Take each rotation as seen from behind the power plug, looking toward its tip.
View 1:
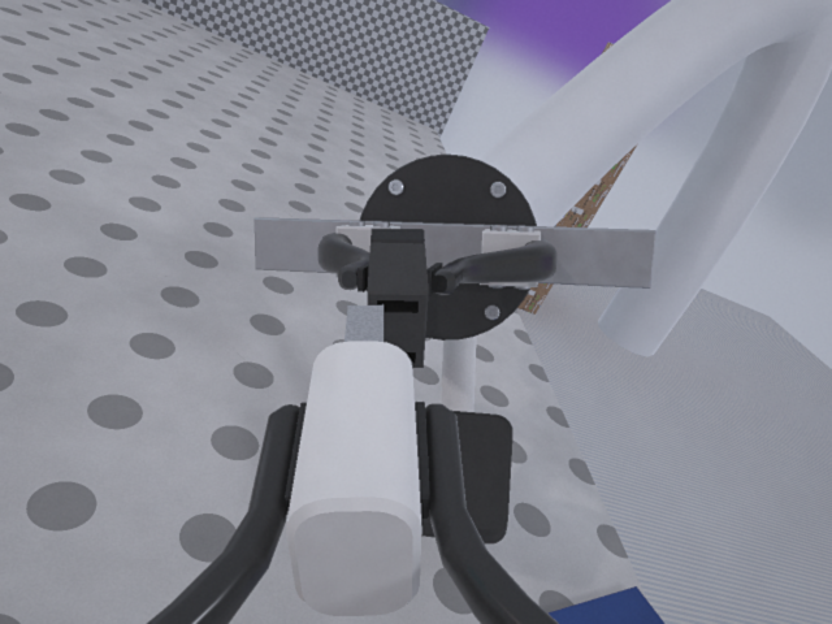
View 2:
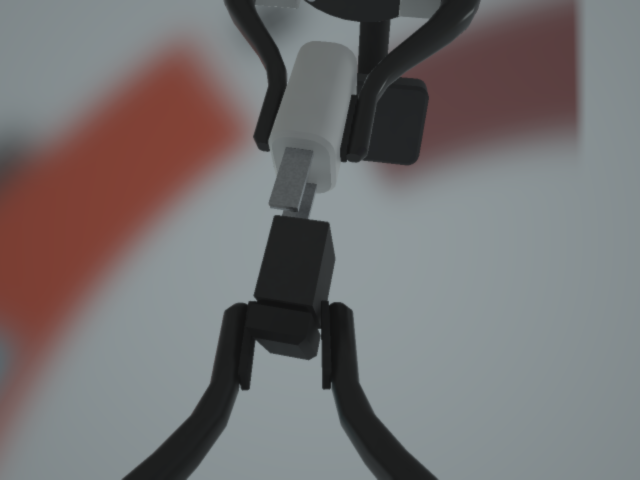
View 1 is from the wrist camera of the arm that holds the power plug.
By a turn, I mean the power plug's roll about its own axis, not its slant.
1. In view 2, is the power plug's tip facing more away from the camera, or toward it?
Toward
